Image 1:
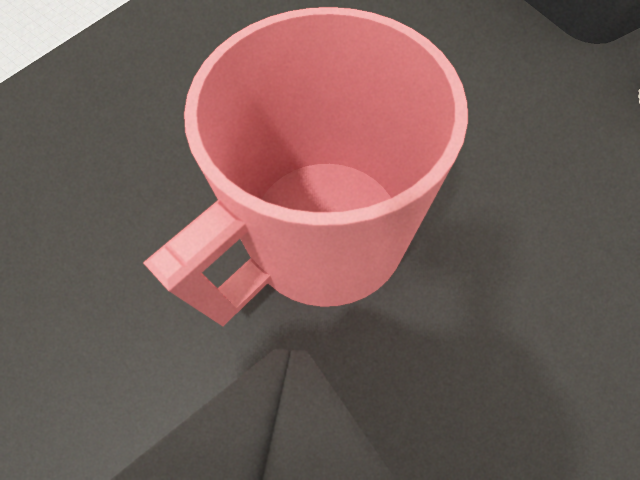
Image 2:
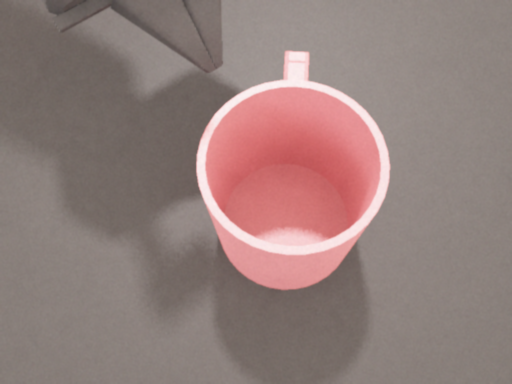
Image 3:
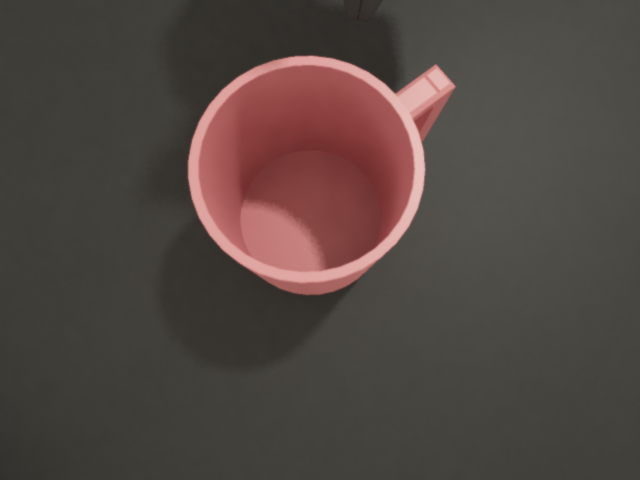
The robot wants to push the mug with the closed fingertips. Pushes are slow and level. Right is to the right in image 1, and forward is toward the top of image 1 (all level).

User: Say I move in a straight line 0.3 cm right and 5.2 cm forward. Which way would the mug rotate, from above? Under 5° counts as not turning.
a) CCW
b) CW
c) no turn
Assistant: c
